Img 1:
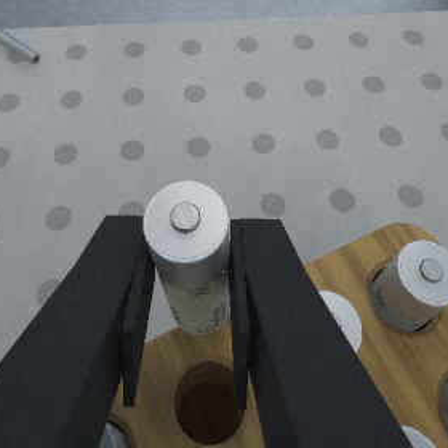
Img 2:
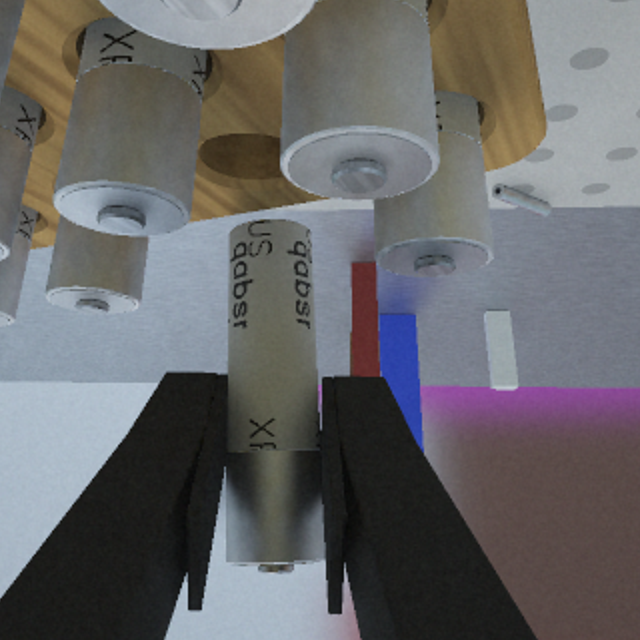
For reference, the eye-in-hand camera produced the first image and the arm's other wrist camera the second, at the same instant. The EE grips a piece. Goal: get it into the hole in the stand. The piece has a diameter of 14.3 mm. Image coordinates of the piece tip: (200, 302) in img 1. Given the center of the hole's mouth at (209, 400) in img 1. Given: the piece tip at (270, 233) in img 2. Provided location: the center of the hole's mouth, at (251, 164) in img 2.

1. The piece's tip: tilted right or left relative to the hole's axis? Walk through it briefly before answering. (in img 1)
Tip at (200, 302)
50 mm back along its center line: (185, 219)
If it were straight, that would be at (202, 219)
The difference has a component of 16.7 px left
At about 6.07 px/mm, that's 16.7 / 6.07 = 2.8 mm
Its tail end leans asin(2.8 / 50) = 3° that way, so its tip points right
Final answer: Right
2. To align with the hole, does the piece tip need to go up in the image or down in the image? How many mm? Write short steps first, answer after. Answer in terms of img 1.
Tip at (200, 302), hole at (209, 400)
Gap along the axis ≈ 3.4 mm
Pushed straight in, it lands at (200, 306)
Its miss has a component of 93.7 px up in the image
Scale that way ≈ 4.83 px/mm
Offset = 93.7 / 4.83 = 19.4 mm
Final answer: 19.4 mm down
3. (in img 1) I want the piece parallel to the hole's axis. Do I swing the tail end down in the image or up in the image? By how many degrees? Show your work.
Tip at (200, 302)
50 mm back along its center line: (185, 219)
If it were straight, that would be at (202, 219)
The difference has a component of 0.5 px up in the image
At about 5.85 px/mm, that's 0.5 / 5.85 = 0.1 mm
Its tail end leans asin(0.1 / 50) = 0° that way
Final answer: 0°
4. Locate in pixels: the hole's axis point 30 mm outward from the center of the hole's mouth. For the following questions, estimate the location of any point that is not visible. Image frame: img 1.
(213, 378)
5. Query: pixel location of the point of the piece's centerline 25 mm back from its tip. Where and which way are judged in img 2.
(272, 380)
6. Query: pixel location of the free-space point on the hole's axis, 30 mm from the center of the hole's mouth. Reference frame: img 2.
(239, 367)
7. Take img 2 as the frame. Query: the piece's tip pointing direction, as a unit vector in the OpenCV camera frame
[-0.03, -0.90, 0.44]
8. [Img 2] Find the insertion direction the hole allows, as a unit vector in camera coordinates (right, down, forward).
[0.02, -0.90, 0.44]
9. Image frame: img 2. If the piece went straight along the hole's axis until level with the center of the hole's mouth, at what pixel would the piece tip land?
(270, 215)
